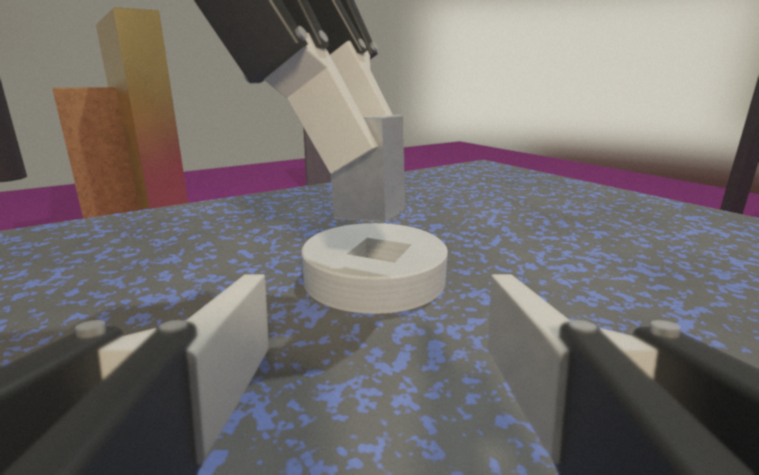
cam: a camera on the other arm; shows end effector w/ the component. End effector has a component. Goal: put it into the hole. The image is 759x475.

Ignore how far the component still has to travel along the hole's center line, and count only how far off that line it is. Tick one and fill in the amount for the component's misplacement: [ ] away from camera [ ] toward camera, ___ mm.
Toward camera, 29 mm

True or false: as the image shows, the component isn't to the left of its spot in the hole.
False

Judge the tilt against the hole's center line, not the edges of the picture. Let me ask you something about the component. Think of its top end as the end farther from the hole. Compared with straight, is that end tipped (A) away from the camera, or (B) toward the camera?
A

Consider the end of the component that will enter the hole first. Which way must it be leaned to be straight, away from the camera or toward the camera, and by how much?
Away from the camera, 4.2°

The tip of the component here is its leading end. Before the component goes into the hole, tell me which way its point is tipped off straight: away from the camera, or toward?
Toward

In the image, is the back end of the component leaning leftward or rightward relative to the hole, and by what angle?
Leftward, 2.5°

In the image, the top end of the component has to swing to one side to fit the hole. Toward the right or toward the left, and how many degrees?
Toward the right, 2.5°

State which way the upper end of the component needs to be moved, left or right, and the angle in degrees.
Right, 2.5 degrees
